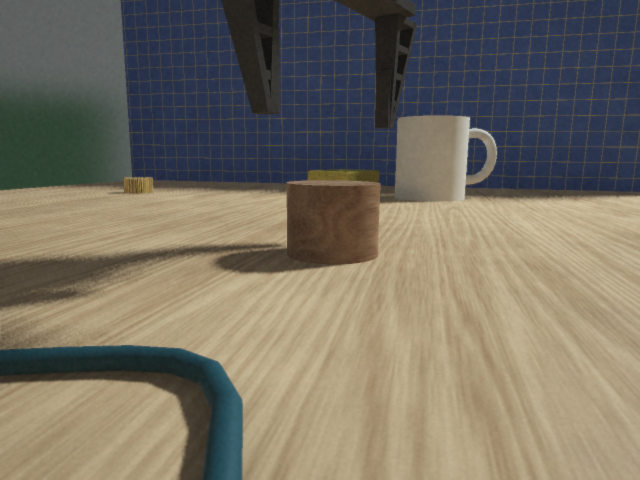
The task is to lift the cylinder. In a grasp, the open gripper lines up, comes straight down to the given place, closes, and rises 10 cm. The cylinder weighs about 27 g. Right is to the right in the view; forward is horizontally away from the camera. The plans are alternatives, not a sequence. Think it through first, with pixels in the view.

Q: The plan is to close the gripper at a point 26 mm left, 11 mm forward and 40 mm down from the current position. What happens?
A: Open fingertips: (212, 215) and (330, 199)
Their height above the table: 20 mm
Way in: clear.
Between the pads: nothing. They close 5 mm to the side of it.
Answer: The fingers miss it, and close on air.

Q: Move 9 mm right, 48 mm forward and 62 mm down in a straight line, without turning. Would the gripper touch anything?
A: Path of the gripper's tip: (336, 122) to (346, 238)
Height above the table: 59 mm to -3 mm
After 36 mm, a finger hits the cylinder at (293, 183).
Answer: Yes.

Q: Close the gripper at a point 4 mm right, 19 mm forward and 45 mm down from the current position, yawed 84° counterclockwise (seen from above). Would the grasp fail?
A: Open fingertips: (279, 208) and (420, 224)
Their height above the table: 15 mm
Way in: clear.
The fingers overlap it by 18 mm from their tips.
They only catch its edge, so the first finger pushes it aside.
Answer: Yes.

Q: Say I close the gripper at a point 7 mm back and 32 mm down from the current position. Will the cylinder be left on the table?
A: Open fingertips: (269, 201) and (379, 188)
Their height above the table: 28 mm
Way in: clear.
The fingers overlap it by 5 mm from their tips.
Width at the pads: 41 mm
Once gripped, the pads press on it head-on.
Weight: about 27 g
Center of mass: (332, 218), 1 mm horizontally from the middle of where it's gripped
The pads can hold that.
Answer: No
